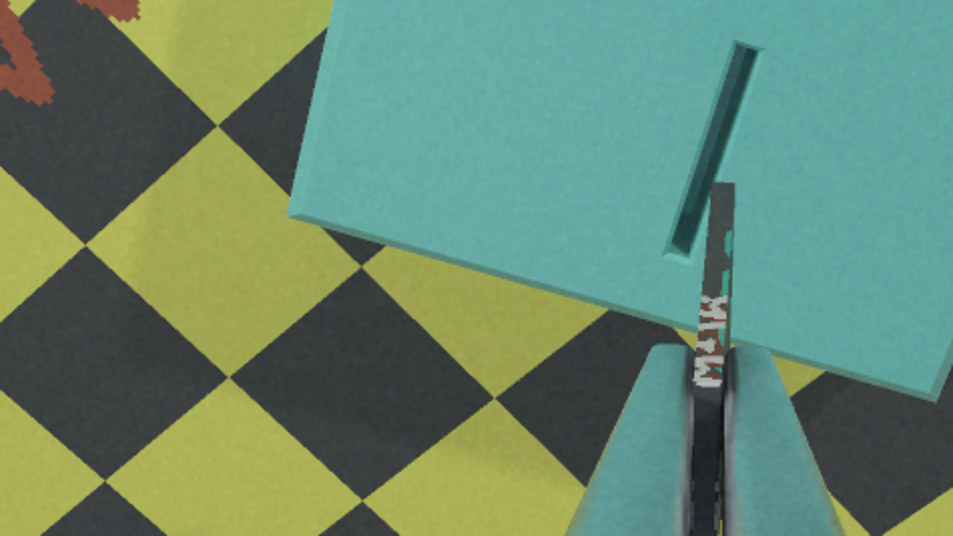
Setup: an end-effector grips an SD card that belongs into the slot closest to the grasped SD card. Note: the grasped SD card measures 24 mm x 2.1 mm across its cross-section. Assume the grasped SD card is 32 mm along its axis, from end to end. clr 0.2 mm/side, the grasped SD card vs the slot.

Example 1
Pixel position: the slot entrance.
(712,156)

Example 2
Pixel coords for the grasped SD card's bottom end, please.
(720,297)

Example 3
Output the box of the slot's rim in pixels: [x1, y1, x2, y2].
[667, 46, 759, 260]

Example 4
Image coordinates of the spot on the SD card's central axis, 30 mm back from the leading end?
(705,495)

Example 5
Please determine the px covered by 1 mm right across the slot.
9.5

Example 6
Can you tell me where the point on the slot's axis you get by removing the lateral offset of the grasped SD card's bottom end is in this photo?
(709,275)

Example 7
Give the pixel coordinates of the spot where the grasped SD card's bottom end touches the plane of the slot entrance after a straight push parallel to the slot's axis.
(721,176)

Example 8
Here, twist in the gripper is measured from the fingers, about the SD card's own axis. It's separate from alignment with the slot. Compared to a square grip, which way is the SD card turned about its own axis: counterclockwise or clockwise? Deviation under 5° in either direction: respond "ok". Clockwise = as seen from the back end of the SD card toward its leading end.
ok

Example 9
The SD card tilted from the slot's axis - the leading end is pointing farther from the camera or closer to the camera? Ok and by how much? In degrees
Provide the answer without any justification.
closer, 6°

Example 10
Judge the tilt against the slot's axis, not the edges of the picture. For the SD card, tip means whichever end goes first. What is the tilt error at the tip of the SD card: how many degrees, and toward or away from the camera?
6° toward the camera

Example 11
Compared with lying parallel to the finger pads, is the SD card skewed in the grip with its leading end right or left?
right

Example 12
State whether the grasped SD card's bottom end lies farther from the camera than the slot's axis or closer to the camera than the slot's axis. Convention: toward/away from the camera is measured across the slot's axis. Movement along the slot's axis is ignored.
farther

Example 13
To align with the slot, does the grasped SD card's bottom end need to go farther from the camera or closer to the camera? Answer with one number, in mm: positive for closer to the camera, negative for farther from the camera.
2

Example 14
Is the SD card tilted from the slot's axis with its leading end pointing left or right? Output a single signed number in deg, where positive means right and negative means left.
2

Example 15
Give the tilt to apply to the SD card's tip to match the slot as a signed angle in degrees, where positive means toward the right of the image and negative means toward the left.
-2°

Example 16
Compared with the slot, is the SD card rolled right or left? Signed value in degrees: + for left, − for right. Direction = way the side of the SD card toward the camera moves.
16

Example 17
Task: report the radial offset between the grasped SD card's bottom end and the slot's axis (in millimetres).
2 mm
